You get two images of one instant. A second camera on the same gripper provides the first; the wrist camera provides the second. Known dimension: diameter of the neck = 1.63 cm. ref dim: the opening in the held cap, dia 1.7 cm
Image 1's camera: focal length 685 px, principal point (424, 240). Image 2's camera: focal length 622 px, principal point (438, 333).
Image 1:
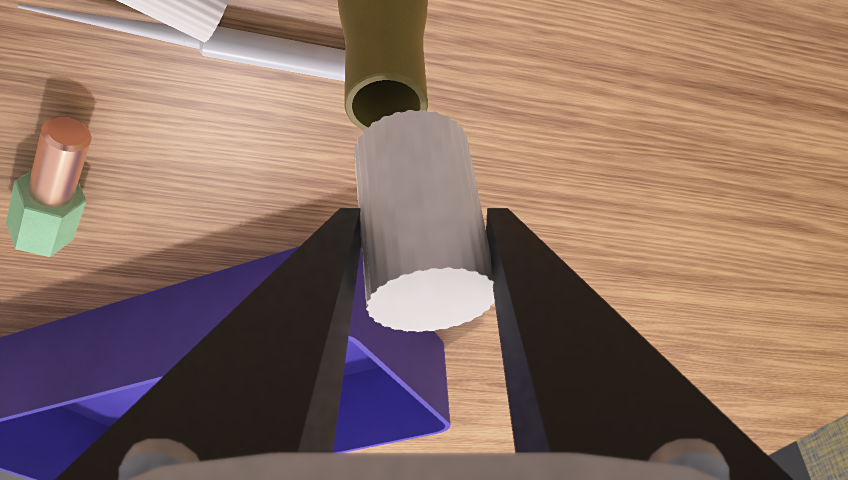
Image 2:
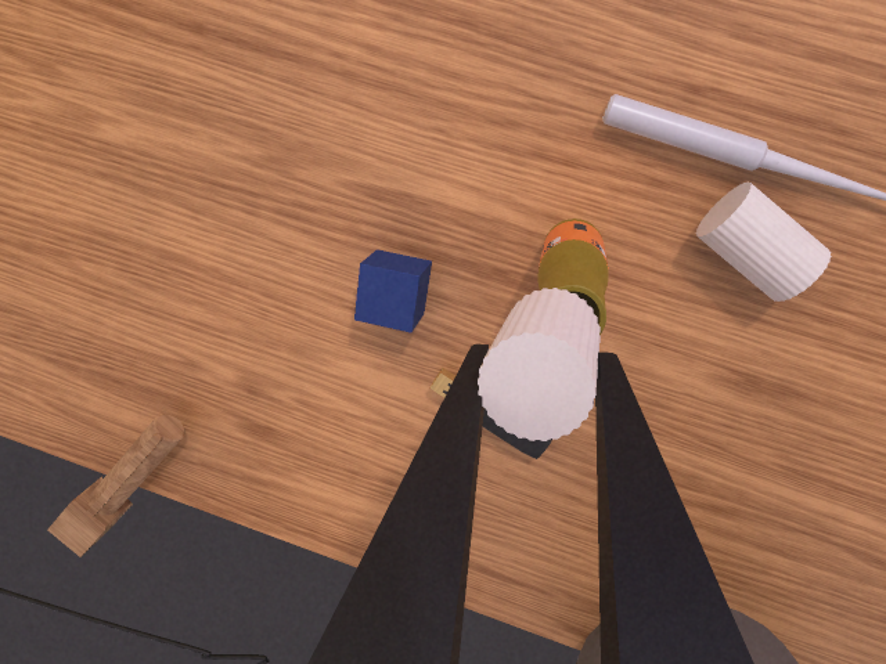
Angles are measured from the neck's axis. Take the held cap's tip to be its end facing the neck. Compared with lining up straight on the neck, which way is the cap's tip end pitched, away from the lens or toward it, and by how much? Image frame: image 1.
Toward the lens, 3°
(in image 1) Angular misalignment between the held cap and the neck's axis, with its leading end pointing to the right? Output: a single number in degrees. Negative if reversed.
-4
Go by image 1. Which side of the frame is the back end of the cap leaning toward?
Right
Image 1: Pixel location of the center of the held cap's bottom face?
(411, 150)
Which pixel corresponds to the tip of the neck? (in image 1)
(386, 106)
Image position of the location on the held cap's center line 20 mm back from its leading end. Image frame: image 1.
(423, 240)
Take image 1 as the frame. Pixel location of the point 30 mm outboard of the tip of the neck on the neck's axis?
(390, 230)
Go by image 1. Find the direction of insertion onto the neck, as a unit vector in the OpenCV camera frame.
[-0.05, -0.81, 0.59]
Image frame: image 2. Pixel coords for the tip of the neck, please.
(571, 317)
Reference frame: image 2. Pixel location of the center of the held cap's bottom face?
(552, 333)
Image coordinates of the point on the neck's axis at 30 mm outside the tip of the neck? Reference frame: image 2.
(570, 369)
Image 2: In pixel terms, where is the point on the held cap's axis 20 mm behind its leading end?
(542, 364)
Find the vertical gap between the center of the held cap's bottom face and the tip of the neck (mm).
12
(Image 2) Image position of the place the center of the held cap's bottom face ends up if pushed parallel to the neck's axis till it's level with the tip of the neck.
(553, 315)
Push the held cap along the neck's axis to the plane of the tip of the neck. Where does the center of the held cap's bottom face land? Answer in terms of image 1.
(408, 106)
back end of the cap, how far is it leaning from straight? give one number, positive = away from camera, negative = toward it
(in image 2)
-3°
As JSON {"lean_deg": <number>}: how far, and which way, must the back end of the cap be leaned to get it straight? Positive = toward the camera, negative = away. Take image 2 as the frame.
{"lean_deg": -3}
